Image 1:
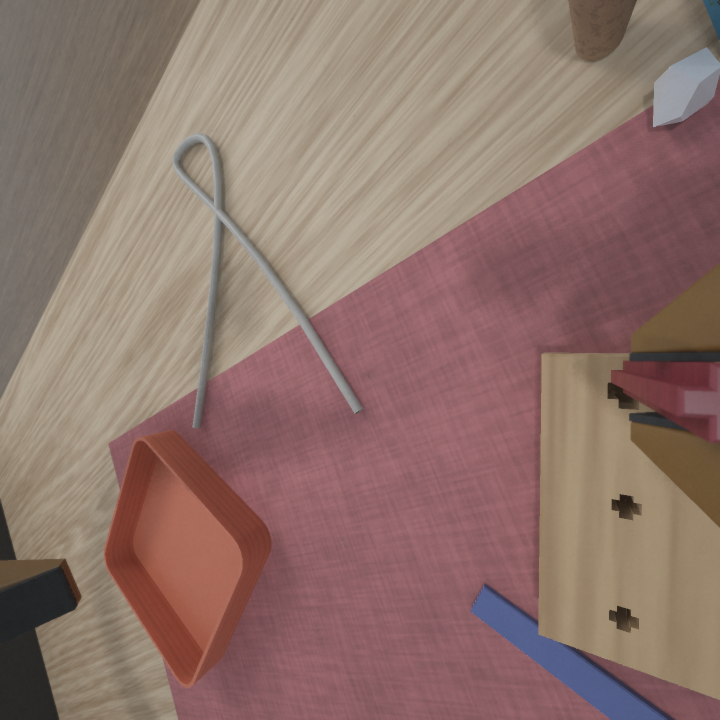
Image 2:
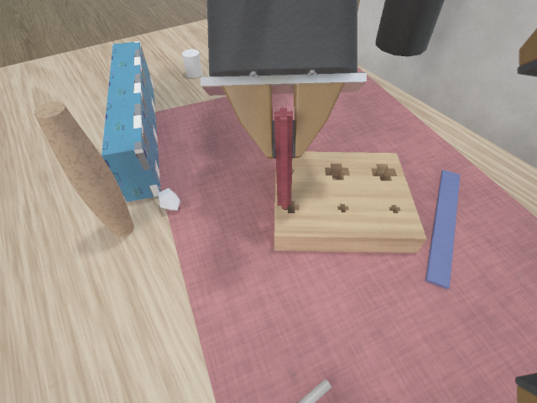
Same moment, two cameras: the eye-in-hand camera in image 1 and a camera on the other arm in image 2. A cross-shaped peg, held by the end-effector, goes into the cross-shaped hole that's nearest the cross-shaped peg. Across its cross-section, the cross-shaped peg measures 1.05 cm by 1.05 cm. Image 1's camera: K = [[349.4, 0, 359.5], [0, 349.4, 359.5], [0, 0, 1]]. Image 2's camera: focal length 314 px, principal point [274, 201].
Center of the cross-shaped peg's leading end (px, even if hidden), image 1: [630, 376]
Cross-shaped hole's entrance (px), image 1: [629, 391]
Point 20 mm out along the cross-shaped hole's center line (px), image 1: [640, 400]
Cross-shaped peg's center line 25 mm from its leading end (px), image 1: [645, 380]
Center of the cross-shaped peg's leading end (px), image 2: [284, 203]
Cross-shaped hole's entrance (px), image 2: [291, 207]
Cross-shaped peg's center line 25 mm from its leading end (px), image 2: [284, 181]
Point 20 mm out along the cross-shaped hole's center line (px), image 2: [292, 189]
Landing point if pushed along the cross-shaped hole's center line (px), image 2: [284, 207]
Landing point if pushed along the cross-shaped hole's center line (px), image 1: [628, 375]
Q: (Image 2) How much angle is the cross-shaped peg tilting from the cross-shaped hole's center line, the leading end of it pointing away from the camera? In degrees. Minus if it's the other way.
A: +1
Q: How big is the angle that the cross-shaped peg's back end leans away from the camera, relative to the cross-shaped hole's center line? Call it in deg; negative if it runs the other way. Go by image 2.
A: -1
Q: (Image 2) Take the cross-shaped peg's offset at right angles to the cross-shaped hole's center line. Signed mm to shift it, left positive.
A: -5.5 mm
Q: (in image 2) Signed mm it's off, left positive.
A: 5.5 mm
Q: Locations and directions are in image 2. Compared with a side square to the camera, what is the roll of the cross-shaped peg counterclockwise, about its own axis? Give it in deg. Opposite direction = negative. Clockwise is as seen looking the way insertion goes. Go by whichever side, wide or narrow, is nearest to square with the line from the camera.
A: 0
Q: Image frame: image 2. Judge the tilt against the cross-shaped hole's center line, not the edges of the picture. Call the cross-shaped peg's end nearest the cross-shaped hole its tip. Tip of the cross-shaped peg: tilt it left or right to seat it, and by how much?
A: Left by 2°
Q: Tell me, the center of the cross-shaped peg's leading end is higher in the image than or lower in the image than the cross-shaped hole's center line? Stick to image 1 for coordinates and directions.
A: Higher
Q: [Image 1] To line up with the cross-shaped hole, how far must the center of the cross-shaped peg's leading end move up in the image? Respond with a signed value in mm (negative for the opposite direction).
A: -5.5
